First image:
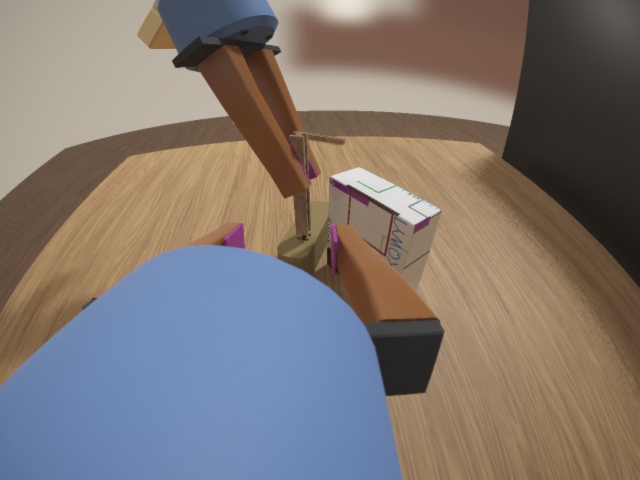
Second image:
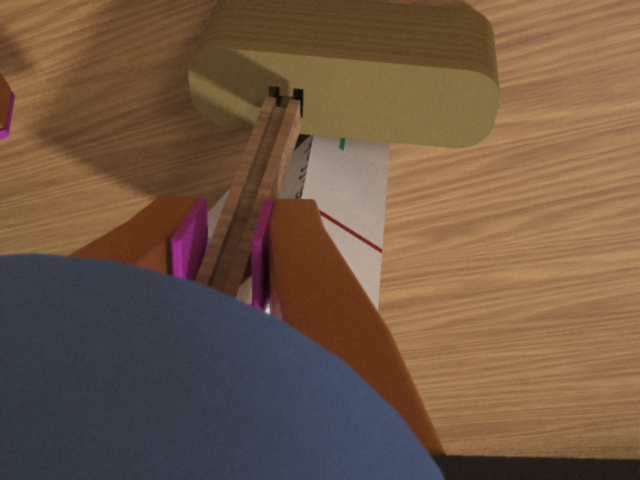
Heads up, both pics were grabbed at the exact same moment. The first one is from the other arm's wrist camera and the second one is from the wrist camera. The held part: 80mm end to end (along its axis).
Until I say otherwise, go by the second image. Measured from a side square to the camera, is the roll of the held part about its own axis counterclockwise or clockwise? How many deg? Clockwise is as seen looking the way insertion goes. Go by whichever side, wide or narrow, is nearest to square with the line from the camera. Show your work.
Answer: Across its tip, its midline runs from x=266, y=110 to x=300, y=114
Square to the camera, that would run from x=267, y=106 to x=299, y=118
So it's rolled about 17° counterclockwise
Final answer: Counterclockwise, 17°
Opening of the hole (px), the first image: x=303, y=236
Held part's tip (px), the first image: x=303, y=231
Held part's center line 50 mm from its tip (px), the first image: x=300, y=175
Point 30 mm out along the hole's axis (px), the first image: x=303, y=204
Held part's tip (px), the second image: x=283, y=112
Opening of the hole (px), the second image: x=285, y=102
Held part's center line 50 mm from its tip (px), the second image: x=237, y=246
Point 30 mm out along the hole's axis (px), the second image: x=268, y=174
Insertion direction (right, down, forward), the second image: [0.11, -0.72, 0.68]
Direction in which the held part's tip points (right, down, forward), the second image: [0.17, -0.71, 0.68]
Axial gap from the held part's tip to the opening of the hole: 4.8 mm
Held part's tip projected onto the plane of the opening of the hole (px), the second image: x=286, y=102
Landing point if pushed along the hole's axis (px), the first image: x=303, y=236
